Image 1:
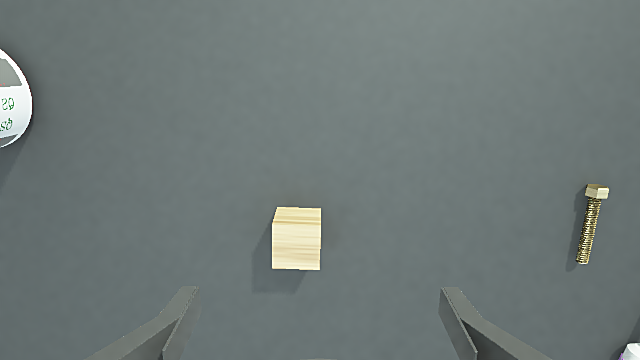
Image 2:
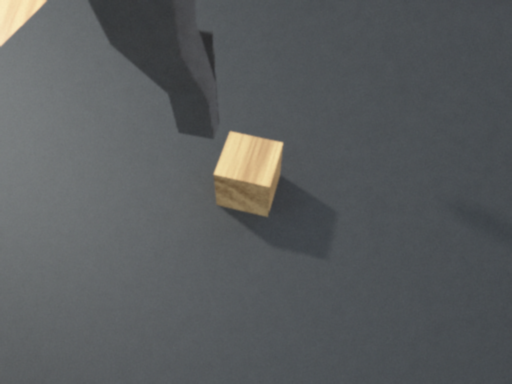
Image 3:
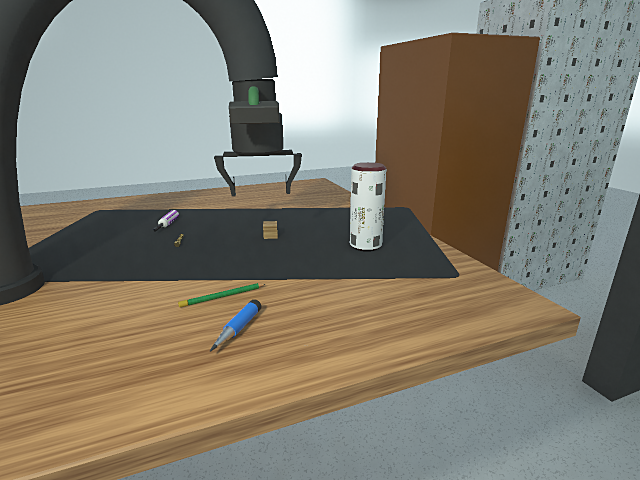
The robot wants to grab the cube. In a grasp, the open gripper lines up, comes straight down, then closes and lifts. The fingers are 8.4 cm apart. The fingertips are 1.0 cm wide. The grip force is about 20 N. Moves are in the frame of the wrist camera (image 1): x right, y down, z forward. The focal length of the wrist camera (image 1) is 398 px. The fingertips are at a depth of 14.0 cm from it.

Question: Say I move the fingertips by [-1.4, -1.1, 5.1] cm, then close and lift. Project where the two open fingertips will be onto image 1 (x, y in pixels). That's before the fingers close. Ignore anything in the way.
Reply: [203, 244] and [378, 245]

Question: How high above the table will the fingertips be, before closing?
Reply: 2.6 cm

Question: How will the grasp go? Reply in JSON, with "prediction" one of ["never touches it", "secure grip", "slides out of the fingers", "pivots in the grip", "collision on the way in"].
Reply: {"prediction": "never touches it"}

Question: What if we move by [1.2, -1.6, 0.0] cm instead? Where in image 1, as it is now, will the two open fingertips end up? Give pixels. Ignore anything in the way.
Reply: [234, 253] and [473, 254]

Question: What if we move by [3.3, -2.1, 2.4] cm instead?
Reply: [297, 231] and [502, 232]
